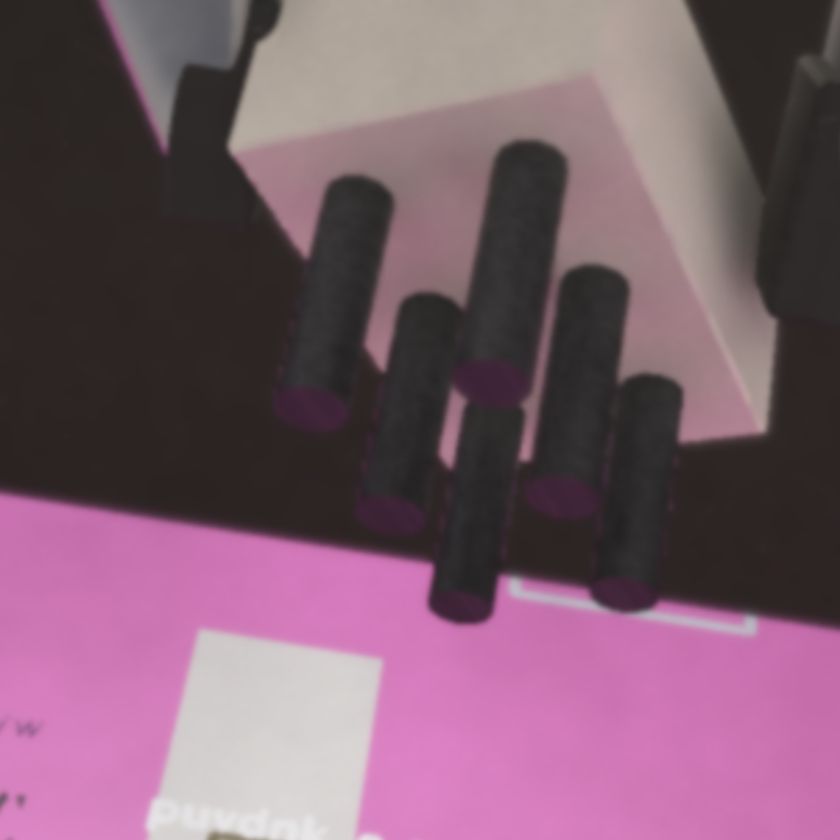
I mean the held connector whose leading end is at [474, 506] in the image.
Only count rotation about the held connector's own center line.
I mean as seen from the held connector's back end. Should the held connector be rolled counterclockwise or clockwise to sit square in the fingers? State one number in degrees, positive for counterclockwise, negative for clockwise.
28
